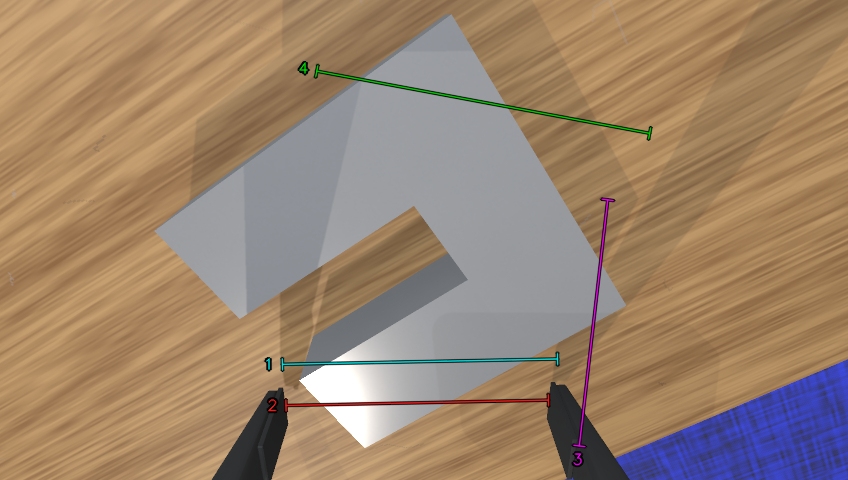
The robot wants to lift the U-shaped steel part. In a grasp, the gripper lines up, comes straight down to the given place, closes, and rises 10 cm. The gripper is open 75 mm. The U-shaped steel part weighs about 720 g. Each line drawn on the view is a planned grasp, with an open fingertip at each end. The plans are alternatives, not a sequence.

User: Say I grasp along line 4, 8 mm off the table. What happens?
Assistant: It slips out as the fingers close.

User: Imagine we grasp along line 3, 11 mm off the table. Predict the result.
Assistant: It slips out as the fingers close.

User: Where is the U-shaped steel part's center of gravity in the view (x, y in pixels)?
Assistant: (411, 245)
